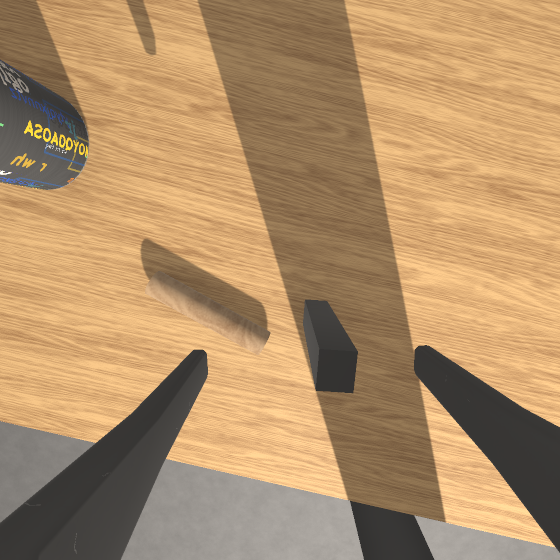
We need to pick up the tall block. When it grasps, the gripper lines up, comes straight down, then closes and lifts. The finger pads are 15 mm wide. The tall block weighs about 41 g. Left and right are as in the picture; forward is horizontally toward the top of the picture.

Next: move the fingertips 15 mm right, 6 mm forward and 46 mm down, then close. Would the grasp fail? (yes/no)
no

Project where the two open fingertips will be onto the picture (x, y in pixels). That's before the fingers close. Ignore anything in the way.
[250, 323] and [408, 320]

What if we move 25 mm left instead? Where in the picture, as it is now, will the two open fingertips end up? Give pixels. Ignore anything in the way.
[154, 363] and [359, 359]

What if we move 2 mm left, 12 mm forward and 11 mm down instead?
[208, 331] and [402, 327]
